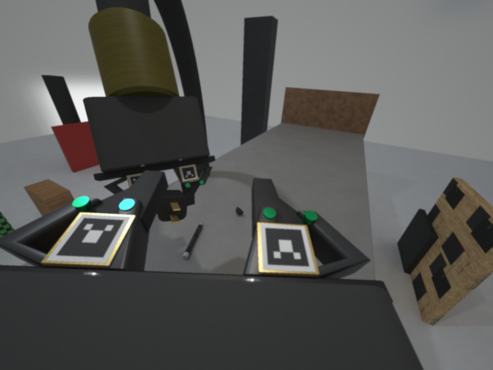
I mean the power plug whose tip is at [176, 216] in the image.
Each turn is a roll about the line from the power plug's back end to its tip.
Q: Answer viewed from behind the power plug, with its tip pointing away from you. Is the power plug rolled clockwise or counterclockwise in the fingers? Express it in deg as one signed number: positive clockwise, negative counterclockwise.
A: -13
